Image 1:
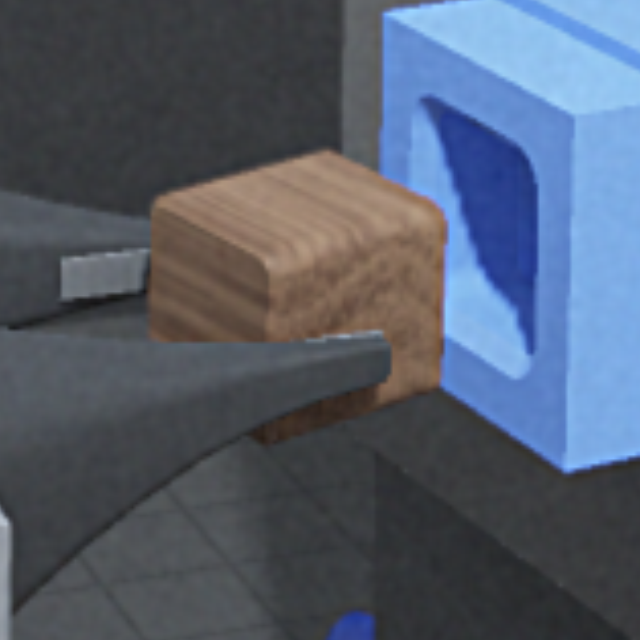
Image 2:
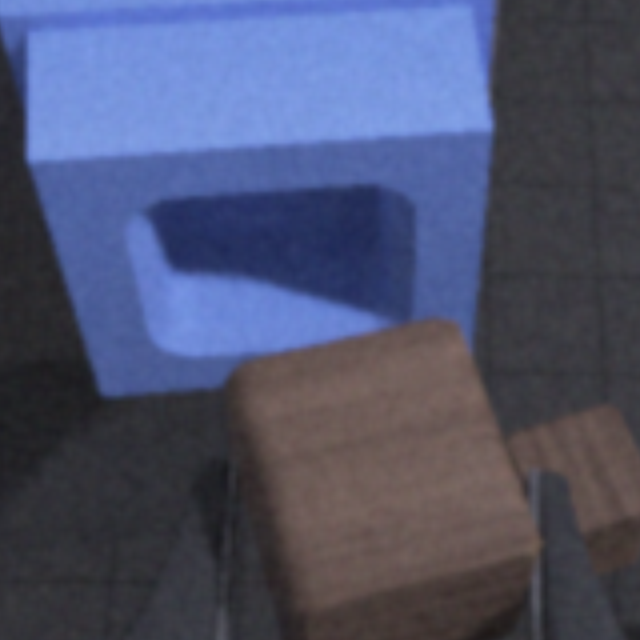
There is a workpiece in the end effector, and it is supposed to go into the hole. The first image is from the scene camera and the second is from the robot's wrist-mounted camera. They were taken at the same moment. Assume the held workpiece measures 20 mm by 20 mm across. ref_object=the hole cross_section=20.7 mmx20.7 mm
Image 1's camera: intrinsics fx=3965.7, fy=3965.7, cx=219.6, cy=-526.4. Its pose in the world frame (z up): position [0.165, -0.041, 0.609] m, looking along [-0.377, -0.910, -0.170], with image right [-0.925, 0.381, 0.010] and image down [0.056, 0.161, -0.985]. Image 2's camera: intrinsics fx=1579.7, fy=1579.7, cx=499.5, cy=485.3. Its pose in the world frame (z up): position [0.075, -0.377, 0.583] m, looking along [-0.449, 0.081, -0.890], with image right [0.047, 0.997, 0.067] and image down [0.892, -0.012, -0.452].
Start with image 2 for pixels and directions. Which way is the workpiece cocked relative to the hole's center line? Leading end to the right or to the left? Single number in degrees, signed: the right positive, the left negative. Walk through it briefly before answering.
Leading end at [340, 394]
20 mm back along its center line: [409, 600]
If it were straight, that would be at [365, 608]
The difference has a component of 44.7 px to the right
At about 12.4 px/mm, that's 44.7 / 12.4 = 3.6 mm
Its rear end leans asin(3.6 / 20) = 10° that way, so its leading end points to the left
So: -10

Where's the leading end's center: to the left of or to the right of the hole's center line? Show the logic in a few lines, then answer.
Leading end at [340, 394], hole at [278, 276]
Gap along the axis ≈ 12.8 mm
Pushed straight in, it lands at [326, 271]
Its miss has a component of 48.7 px to the right
Scale that way ≈ 11.23 px/mm
Offset = 48.7 / 11.23 = 4.3 mm
So: right

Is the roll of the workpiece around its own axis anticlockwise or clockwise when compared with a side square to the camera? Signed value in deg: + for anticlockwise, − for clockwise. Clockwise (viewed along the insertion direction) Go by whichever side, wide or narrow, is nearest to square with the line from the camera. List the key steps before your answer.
Across its leading end, its midline runs from [237, 418] to [441, 370]
Square to the camera, that would run from [239, 427] to [441, 361]
So it's rolled about 10° clockwise
So: -10

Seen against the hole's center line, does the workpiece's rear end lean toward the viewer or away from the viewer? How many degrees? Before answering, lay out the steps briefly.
If it were straight, the workpiece would be seen about 60° from end-on
It's seen about 61° from end-on
Its rear end leans 61 - 60 = 1° away from the viewer, so its leading end points toward the viewer
So: away, 1°
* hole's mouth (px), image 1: [471, 234]
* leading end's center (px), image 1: [384, 268]
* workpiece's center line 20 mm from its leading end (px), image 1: [226, 315]
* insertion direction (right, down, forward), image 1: [0.88, -0.07, 0.46]
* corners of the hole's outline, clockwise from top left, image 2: [145, 215], [394, 196], [392, 328], [174, 347]
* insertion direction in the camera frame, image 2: [-0.14, -0.89, 0.44]
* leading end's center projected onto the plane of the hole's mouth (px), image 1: [494, 247]
